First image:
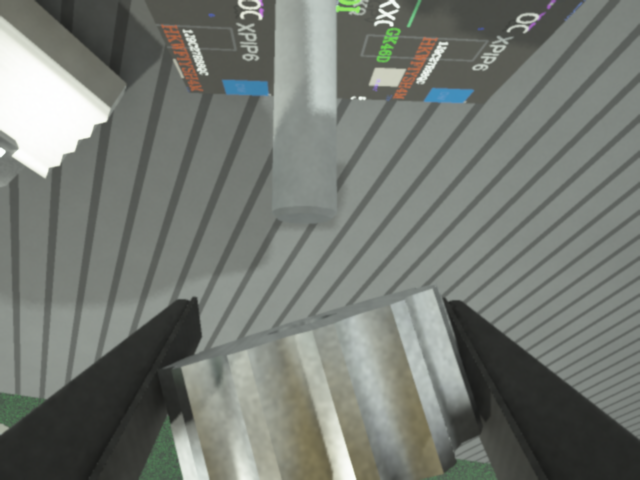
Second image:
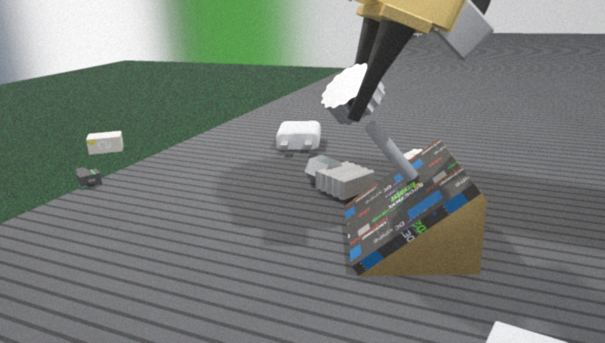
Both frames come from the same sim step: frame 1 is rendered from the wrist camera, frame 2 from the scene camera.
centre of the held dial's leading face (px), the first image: (301,323)
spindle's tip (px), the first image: (304,218)
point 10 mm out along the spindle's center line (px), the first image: (303,295)
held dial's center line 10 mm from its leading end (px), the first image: (325,406)
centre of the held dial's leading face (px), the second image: (359,103)
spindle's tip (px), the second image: (369,124)
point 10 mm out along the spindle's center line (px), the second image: (359,111)
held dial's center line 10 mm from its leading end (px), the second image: (350,91)
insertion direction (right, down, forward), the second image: [0.63, 0.73, 0.25]
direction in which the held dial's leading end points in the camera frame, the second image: [0.60, 0.61, 0.51]
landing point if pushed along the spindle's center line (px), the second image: (373,121)
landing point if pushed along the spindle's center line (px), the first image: (302,214)
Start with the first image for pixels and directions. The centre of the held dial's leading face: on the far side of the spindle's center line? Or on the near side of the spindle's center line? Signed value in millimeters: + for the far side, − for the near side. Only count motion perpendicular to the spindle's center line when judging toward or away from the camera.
-3.0
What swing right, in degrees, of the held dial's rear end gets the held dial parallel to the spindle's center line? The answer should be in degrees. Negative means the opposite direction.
-17
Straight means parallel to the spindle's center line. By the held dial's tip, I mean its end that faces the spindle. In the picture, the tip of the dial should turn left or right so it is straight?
right
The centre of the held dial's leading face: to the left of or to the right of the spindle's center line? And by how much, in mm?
0.2 mm left
